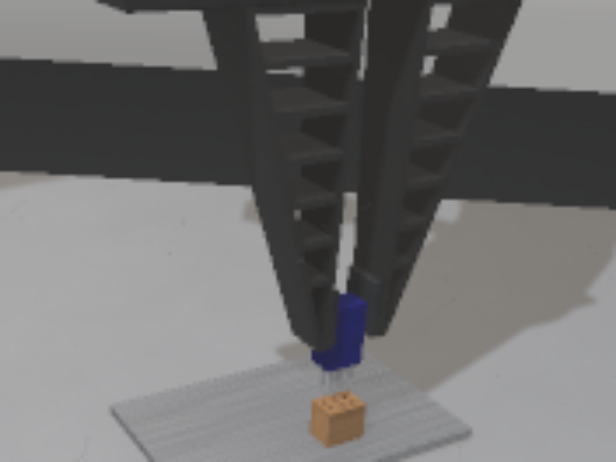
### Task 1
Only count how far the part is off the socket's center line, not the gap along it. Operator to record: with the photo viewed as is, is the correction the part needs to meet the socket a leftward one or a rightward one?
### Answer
Rightward

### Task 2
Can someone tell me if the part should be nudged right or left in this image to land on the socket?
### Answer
It should be nudged right.

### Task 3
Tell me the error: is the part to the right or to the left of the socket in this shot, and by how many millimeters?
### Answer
To the left, 2 millimeters
